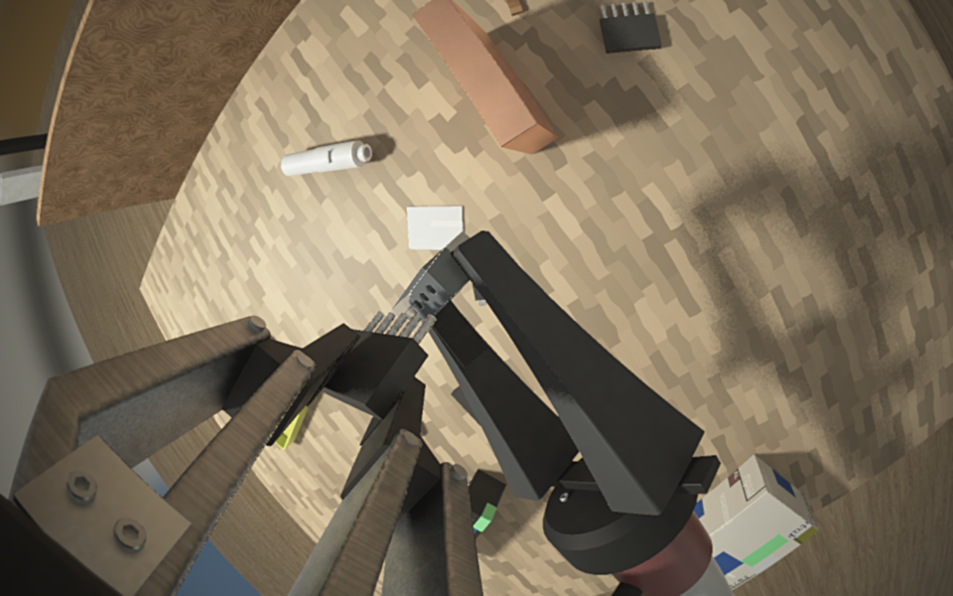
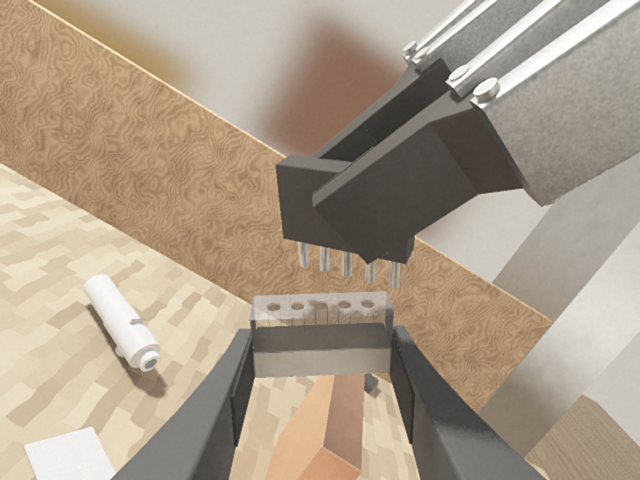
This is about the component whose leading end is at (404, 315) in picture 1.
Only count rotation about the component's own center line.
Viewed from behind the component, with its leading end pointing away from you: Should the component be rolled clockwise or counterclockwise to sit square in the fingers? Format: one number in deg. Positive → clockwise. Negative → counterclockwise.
-28
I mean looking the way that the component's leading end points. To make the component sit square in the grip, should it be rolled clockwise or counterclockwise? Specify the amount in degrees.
Counterclockwise, 28°
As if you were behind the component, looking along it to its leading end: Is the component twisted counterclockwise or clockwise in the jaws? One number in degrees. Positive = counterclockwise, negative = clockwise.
-28
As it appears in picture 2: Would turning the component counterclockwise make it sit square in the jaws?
Yes
